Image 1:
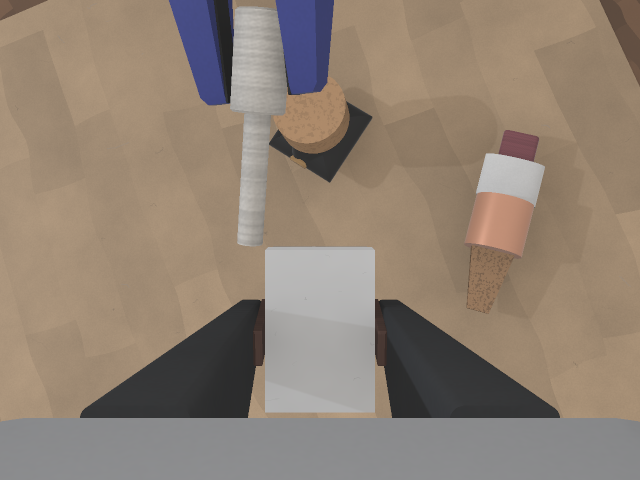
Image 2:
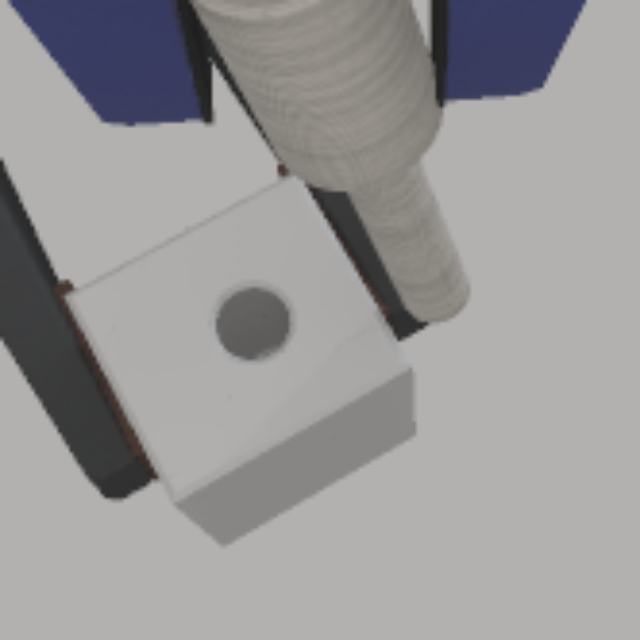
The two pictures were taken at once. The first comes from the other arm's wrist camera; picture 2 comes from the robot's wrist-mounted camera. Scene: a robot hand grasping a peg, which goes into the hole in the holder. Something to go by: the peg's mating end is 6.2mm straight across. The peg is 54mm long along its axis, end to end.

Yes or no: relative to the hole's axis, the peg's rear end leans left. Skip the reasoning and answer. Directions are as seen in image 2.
Yes
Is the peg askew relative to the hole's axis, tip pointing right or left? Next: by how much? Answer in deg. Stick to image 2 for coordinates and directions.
11 degrees right
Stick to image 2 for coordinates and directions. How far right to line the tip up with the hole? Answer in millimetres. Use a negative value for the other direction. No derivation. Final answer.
-16.3
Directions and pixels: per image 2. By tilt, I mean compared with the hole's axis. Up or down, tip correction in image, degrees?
Up 9°
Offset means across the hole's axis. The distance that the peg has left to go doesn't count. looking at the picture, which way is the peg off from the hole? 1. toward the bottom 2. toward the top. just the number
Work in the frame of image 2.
2
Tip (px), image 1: (249,243)
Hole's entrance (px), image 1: (313,246)
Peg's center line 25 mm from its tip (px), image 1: (256,139)
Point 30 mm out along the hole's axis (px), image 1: (313,118)
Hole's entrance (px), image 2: (252,322)
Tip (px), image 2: (436,291)
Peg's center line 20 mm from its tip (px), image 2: (389,187)
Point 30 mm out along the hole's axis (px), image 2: (207,219)
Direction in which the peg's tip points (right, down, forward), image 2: [0.19, 0.48, 0.86]
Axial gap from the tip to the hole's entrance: 0.8 mm
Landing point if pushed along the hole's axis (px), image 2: (436,293)
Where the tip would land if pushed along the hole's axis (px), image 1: (249,246)
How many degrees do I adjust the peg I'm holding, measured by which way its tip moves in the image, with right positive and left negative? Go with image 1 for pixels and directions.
4°
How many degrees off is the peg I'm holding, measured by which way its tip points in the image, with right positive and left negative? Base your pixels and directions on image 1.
-4°
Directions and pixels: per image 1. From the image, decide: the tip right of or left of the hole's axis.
Left
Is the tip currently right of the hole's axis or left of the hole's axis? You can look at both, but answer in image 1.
Left
